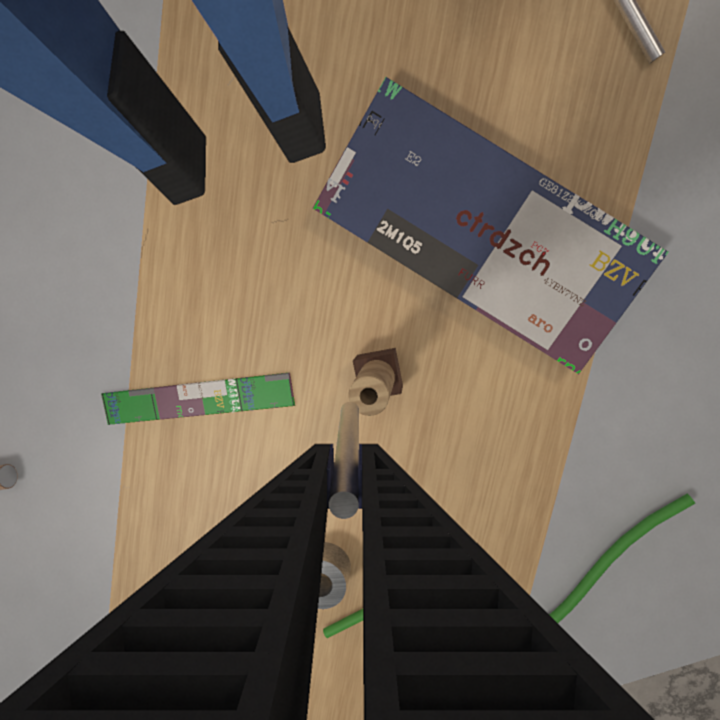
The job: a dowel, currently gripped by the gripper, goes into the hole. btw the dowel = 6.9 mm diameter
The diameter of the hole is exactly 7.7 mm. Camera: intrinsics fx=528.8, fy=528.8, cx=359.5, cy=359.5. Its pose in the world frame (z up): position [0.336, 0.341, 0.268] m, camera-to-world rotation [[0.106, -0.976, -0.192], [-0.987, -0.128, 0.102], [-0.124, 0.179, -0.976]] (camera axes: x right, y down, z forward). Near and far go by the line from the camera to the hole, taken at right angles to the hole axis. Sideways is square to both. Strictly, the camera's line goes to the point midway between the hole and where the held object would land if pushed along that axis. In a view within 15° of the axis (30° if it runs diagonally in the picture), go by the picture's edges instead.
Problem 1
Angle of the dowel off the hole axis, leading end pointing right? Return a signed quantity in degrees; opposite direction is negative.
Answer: -7
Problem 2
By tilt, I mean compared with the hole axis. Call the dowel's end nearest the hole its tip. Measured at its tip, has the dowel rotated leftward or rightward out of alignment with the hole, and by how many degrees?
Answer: Leftward, 7°
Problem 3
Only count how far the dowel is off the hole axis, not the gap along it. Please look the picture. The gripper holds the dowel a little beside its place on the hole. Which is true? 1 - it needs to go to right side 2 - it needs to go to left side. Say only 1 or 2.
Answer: 1
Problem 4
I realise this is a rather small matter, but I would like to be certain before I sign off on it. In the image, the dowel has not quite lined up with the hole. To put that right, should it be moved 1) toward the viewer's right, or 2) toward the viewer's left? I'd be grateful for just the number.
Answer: 1
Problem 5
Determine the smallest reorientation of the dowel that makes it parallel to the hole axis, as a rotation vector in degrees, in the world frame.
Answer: [-7, 0, 0]
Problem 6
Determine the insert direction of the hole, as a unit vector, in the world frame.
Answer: [0.00, 0.00, -1.00]
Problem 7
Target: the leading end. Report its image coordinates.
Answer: [349, 410]
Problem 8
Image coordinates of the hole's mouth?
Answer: [368, 396]
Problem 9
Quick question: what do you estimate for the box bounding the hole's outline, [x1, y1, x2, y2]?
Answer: [359, 387, 377, 405]
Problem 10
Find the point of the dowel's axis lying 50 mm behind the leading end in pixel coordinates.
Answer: [346, 461]
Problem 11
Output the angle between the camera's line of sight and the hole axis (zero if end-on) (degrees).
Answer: 16°
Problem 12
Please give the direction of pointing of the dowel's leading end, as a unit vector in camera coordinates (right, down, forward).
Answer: [0.00, -0.19, 0.98]
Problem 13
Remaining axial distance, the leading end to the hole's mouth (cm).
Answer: 2.3 cm
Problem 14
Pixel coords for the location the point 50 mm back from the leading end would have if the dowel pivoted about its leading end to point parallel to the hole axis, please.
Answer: [324, 458]
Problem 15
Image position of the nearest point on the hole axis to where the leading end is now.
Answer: [362, 411]
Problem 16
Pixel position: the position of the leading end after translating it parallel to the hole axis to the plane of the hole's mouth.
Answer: [357, 395]
